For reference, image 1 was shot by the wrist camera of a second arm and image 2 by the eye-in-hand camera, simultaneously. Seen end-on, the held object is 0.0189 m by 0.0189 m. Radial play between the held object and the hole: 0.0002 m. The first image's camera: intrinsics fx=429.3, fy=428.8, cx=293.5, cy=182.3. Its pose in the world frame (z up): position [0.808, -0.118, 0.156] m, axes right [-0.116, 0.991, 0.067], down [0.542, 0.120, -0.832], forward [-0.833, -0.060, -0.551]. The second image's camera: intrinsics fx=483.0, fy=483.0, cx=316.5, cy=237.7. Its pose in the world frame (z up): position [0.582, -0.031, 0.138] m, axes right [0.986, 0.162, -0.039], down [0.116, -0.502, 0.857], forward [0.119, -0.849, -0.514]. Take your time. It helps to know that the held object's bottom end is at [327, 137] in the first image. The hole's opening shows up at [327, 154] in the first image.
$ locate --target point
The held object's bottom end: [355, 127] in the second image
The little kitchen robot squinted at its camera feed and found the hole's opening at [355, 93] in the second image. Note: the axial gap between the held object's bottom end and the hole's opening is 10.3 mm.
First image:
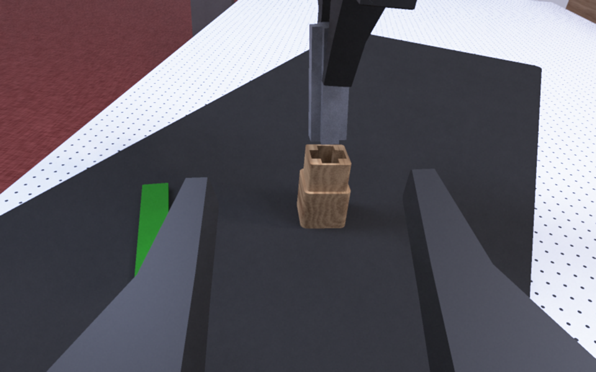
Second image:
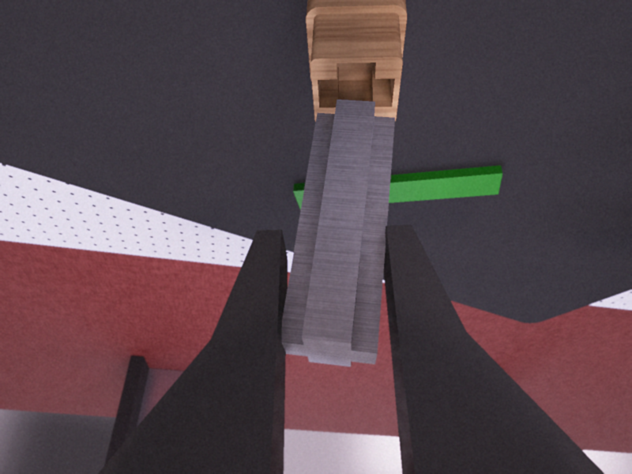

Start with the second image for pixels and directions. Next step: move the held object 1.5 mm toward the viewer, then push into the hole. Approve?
No. Tilt the held object's back end 6° to the right and 4° toward the viewer, pivoting on its leading end. Then make that move, and push it straight in.

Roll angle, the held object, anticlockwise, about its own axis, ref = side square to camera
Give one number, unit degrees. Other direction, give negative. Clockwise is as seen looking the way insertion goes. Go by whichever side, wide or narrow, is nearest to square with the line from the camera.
4
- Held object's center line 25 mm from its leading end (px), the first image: [328, 91]
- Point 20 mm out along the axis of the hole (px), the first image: [332, 120]
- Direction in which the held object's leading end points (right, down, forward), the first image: [0.01, 0.88, 0.48]
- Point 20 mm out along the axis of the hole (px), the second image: [355, 153]
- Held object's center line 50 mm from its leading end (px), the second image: [332, 319]
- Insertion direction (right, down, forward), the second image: [0.04, -0.86, 0.51]
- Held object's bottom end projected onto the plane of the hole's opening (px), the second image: [355, 98]
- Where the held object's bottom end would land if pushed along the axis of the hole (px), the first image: [325, 154]

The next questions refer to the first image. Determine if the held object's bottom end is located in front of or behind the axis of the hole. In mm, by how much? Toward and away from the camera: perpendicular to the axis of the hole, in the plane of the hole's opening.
In front, 0.3 mm
